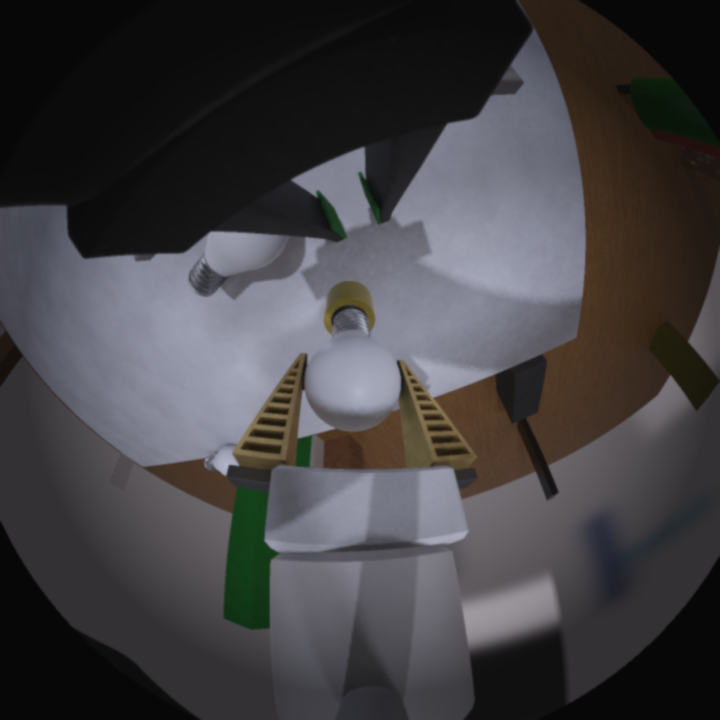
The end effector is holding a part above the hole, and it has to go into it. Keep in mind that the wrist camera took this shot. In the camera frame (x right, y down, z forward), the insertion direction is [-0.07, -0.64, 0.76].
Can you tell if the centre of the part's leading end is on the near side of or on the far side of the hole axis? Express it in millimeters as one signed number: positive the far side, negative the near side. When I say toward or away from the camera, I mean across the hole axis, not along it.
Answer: 1.2
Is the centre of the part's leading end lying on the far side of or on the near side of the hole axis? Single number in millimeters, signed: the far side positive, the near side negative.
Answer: 1.2
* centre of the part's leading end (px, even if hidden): (350, 323)
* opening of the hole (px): (349, 320)
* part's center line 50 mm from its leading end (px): (352, 373)
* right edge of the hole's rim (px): (367, 320)
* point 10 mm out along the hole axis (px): (349, 329)
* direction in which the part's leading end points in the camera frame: [-0.07, -0.64, 0.76]
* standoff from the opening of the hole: 1.2 mm
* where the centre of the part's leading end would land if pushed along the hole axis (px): (350, 322)
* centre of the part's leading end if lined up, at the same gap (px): (349, 321)
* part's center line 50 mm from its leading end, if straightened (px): (352, 373)
